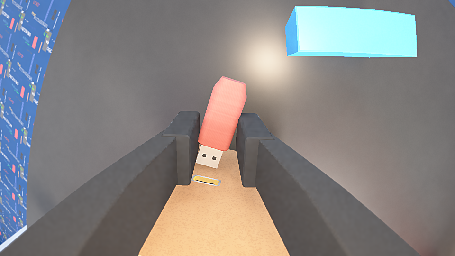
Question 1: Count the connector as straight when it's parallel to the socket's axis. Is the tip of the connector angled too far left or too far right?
Too far left

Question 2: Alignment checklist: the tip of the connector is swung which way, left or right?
left

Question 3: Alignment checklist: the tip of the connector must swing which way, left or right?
right

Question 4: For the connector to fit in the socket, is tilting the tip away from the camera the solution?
No

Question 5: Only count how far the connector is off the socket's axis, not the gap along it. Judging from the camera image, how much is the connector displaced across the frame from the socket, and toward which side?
0.9 mm toward the left

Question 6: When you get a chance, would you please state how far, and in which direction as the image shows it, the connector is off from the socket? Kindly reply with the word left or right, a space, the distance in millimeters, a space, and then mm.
left 0.9 mm

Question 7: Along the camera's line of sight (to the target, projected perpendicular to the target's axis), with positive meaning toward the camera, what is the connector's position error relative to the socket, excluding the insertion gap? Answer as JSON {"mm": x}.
{"mm": -12.7}

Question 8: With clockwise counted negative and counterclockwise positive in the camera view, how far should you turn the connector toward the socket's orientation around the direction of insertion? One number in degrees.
-11°

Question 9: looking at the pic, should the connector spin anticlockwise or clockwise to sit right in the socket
clockwise

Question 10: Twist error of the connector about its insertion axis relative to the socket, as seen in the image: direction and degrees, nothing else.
counterclockwise 11°
